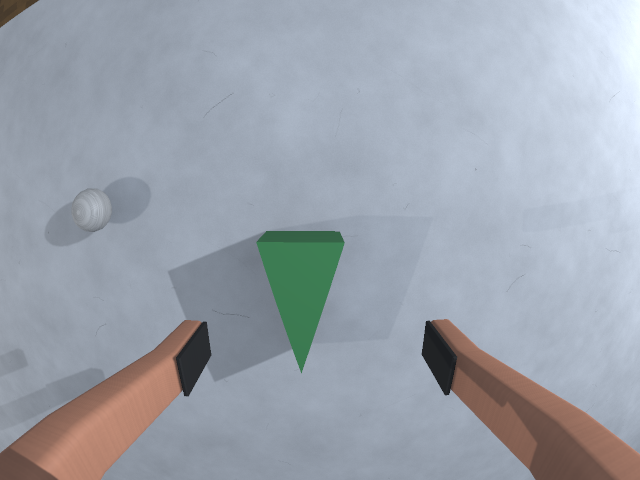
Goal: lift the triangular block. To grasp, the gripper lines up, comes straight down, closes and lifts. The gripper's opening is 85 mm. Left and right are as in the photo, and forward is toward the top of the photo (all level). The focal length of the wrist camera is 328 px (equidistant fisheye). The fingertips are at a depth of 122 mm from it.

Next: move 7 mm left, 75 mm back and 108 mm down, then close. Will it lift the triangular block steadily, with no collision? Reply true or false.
true

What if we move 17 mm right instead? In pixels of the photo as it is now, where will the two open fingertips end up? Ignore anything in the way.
(251, 340) and (462, 334)

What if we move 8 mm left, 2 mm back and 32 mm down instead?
(214, 311) and (387, 311)

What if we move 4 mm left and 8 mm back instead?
(203, 354) and (412, 354)

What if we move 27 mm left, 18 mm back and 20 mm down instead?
(174, 348) and (350, 354)
